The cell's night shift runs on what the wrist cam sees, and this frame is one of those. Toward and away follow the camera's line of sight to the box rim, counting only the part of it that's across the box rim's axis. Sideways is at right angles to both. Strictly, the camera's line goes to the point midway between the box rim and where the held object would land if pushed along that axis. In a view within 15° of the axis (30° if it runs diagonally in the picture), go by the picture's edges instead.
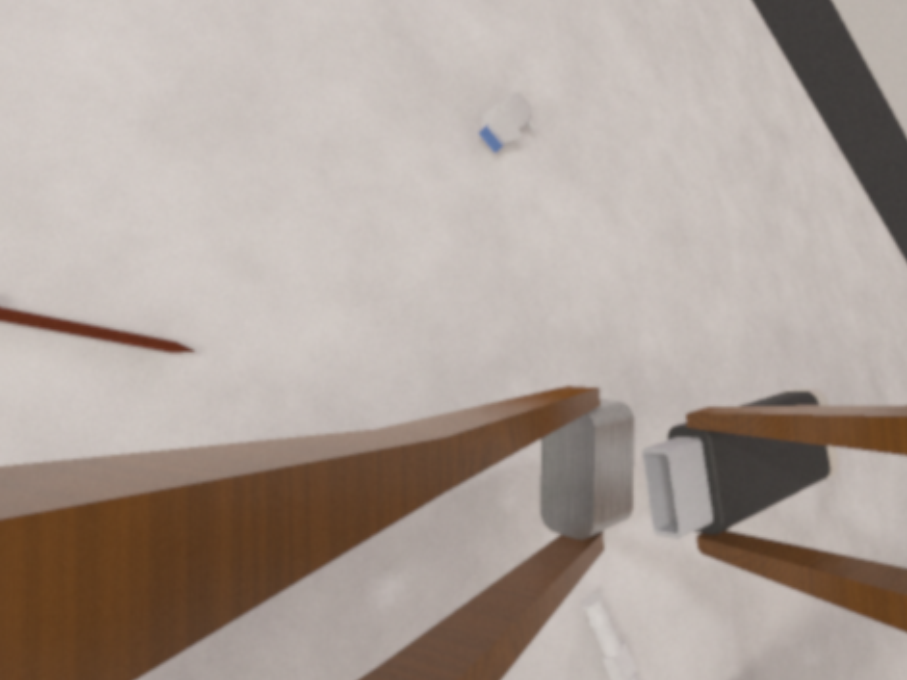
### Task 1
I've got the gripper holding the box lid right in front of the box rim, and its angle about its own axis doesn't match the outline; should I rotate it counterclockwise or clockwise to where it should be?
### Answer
Rotate it 9° counterclockwise.
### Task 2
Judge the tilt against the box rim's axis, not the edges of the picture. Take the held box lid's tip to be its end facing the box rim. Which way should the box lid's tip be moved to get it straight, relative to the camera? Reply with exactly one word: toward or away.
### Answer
toward
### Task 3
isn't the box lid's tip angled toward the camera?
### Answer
no
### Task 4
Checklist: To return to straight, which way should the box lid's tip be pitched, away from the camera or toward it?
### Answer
The tip should be pitched 10° toward the camera.
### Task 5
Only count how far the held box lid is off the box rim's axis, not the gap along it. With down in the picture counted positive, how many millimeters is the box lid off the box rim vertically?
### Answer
-12 mm
